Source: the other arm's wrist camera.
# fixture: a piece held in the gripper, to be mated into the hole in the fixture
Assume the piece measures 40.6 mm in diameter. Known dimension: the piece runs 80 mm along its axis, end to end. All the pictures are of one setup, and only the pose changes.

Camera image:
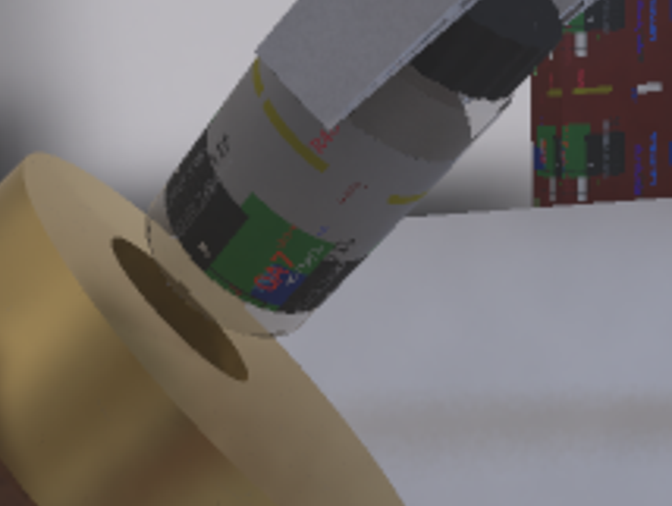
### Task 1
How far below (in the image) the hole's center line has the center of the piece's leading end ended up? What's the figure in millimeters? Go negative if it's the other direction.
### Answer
0
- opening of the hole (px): (181, 308)
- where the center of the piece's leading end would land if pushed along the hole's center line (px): (180, 308)
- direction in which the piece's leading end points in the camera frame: [-0.49, 0.59, 0.64]

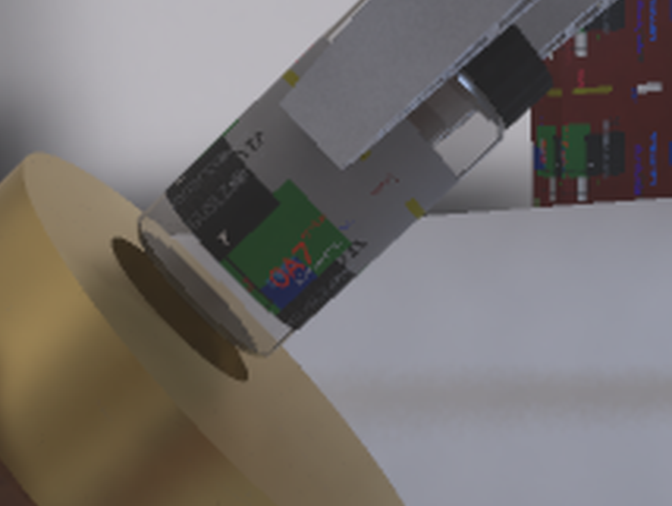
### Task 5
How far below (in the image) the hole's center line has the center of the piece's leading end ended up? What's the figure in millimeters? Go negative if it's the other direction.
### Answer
0
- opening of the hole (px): (181, 308)
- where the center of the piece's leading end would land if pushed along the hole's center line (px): (181, 308)
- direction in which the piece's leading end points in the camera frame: [-0.71, 0.68, 0.19]

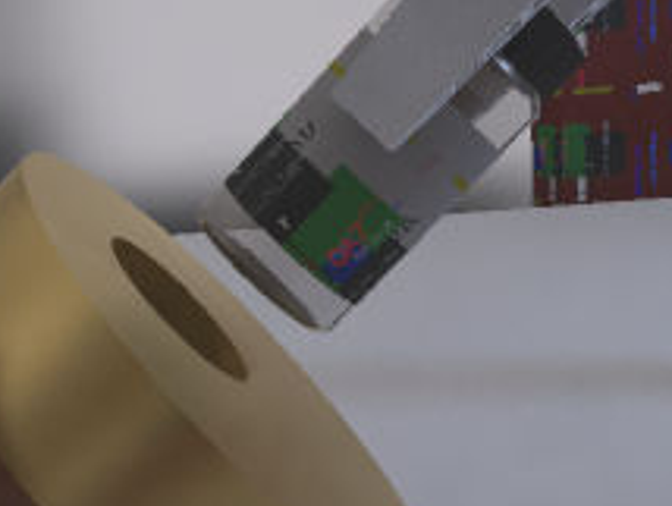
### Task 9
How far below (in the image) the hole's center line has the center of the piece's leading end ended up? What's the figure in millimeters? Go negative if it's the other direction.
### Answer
7
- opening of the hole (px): (181, 308)
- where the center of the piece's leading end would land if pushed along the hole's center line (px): (213, 319)
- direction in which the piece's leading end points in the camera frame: [-0.66, 0.72, 0.21]

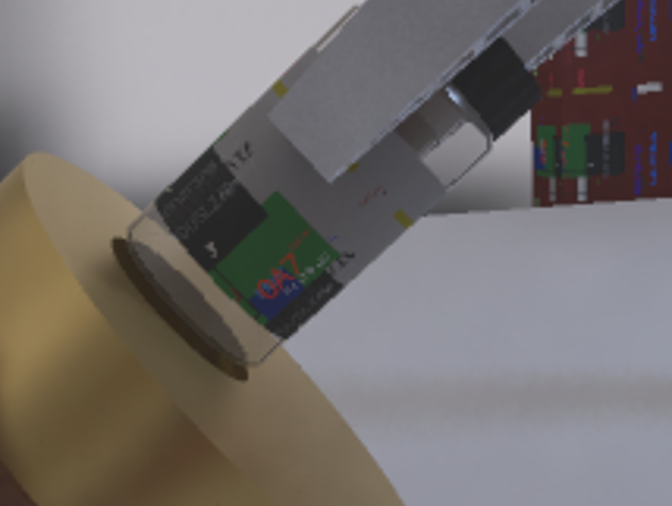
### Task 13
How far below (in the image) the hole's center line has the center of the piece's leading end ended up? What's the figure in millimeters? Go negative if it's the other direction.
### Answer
0
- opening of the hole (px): (181, 308)
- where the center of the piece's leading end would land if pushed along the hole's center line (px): (181, 308)
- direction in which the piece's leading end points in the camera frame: [-0.71, 0.67, 0.19]

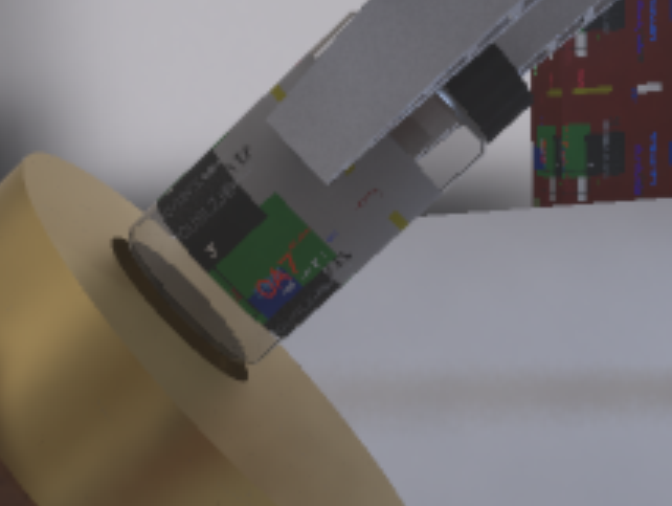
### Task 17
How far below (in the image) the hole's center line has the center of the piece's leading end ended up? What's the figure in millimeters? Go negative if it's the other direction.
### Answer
0
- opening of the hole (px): (181, 308)
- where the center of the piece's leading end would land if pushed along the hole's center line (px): (184, 304)
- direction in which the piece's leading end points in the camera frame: [-0.71, 0.67, 0.19]

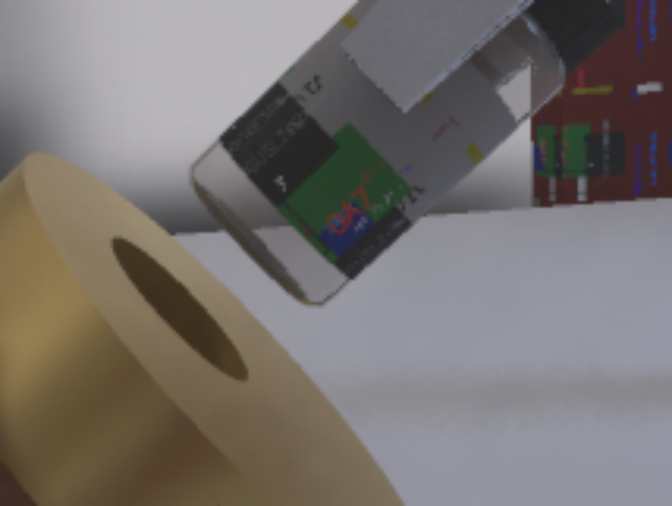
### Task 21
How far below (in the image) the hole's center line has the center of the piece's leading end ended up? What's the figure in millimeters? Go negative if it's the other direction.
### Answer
0
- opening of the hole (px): (181, 308)
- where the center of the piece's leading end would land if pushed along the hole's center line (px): (180, 308)
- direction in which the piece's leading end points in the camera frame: [-0.71, 0.67, 0.19]

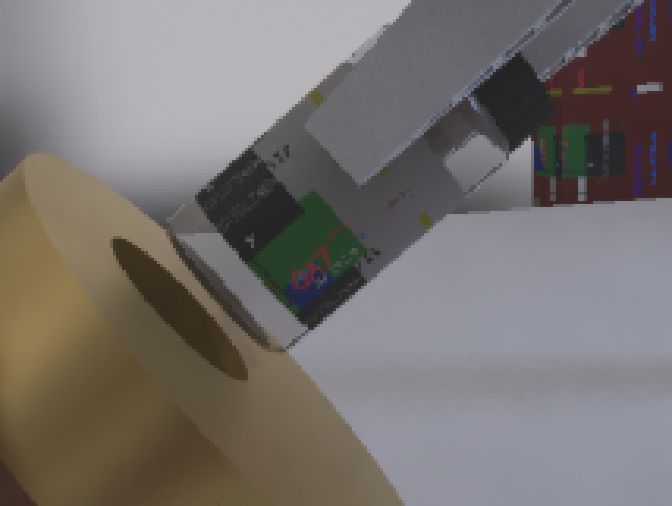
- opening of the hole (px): (181, 308)
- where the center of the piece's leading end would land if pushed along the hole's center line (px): (203, 308)
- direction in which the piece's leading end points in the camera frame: [-0.74, 0.65, 0.15]

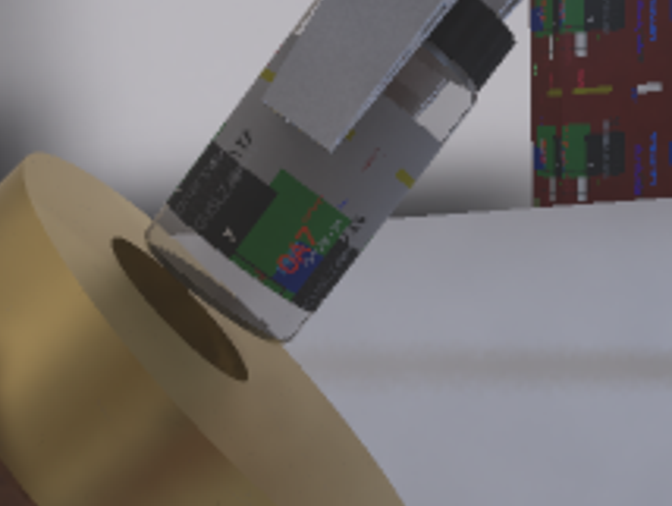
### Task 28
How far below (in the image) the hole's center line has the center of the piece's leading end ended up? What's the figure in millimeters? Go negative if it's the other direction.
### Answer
2
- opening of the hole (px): (181, 308)
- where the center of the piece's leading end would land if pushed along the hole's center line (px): (195, 310)
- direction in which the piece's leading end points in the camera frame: [-0.59, 0.79, 0.16]
